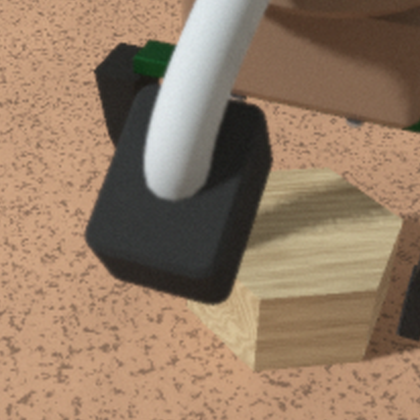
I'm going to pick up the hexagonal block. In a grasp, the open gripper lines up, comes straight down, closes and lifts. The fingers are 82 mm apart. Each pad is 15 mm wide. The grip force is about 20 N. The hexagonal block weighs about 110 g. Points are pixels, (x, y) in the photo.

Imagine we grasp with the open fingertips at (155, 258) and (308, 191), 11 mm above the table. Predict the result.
It slips out as the fingers close.
